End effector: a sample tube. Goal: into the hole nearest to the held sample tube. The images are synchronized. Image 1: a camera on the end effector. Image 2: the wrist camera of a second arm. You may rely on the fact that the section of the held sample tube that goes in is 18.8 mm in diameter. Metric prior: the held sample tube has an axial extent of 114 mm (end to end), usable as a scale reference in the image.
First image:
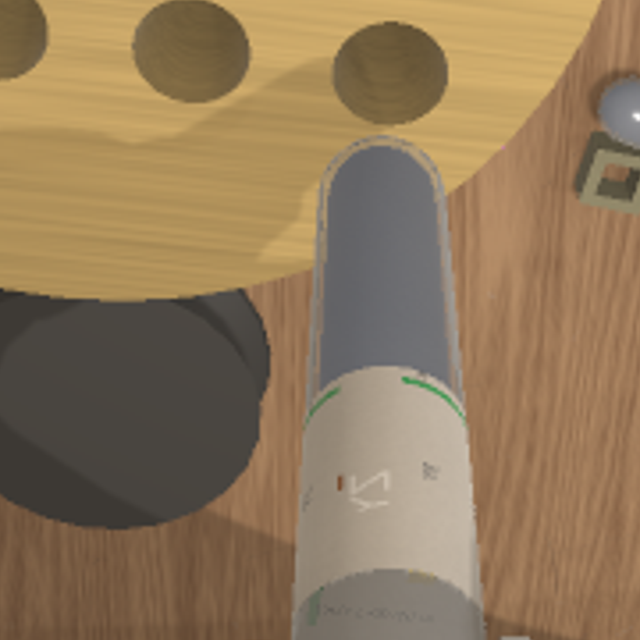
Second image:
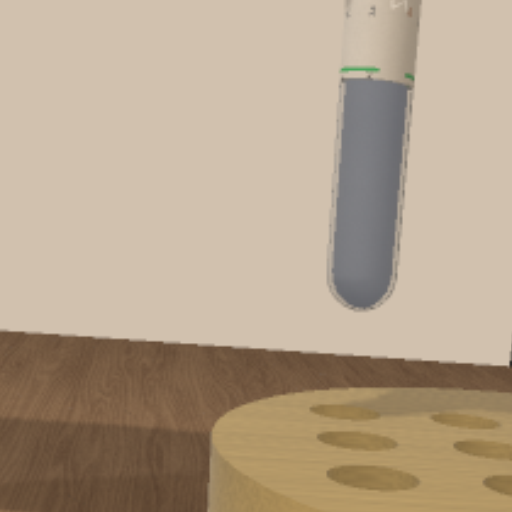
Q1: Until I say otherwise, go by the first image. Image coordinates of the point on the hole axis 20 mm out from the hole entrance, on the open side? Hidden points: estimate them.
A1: [391, 133]

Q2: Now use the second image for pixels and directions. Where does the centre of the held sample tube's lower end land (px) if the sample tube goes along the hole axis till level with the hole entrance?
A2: [349, 411]

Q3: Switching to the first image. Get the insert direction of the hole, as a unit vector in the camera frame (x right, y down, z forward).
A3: [-0.01, -0.46, 0.89]

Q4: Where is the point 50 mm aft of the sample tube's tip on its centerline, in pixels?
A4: [384, 390]

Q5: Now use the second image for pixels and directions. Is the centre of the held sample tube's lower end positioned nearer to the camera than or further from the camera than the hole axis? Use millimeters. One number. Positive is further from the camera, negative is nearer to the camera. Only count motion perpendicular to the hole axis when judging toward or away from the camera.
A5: 1.6

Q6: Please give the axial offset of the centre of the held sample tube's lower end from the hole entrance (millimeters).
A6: 27.8 mm

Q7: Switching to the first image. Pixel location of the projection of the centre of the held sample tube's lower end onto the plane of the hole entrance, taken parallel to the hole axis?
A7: [380, 81]

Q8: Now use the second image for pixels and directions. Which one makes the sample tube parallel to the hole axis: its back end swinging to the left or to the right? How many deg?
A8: Right, 1 deg

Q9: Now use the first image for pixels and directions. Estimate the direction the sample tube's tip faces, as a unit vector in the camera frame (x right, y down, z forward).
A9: [-0.01, -0.48, 0.88]

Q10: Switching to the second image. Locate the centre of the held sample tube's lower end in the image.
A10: [358, 310]

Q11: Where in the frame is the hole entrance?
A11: [345, 412]

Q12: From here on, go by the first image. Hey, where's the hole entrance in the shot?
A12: [390, 74]

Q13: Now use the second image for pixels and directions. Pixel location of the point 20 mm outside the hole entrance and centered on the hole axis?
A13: [351, 339]

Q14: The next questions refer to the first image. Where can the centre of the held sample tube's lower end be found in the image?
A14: [381, 165]
